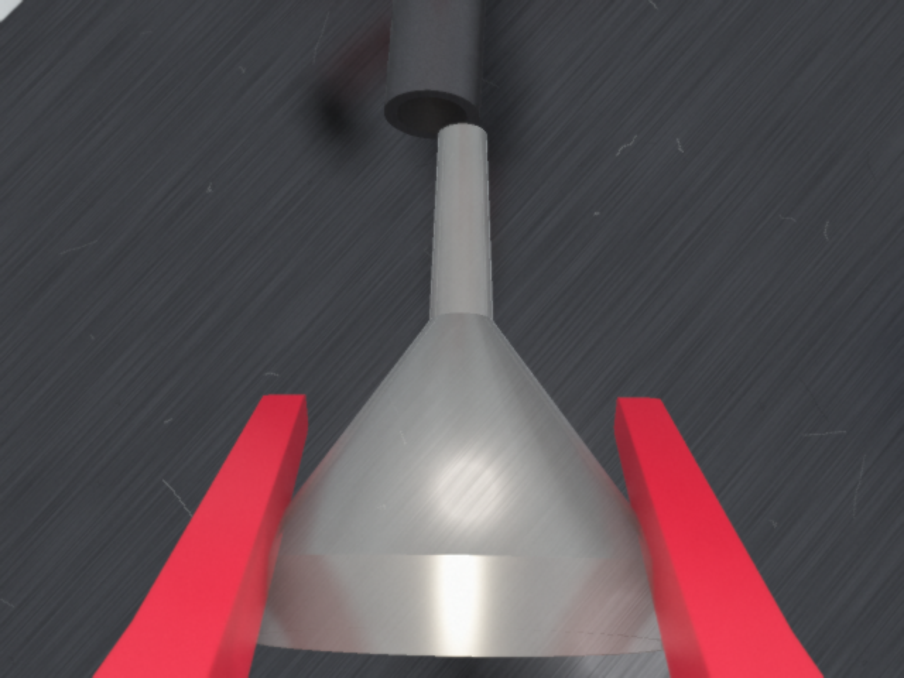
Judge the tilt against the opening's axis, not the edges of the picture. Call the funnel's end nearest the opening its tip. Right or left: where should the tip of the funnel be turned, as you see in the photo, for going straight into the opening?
right
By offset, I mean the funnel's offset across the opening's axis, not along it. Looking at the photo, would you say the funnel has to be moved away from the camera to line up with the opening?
Yes
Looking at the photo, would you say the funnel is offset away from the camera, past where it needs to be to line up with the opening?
No
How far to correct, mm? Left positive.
5 mm
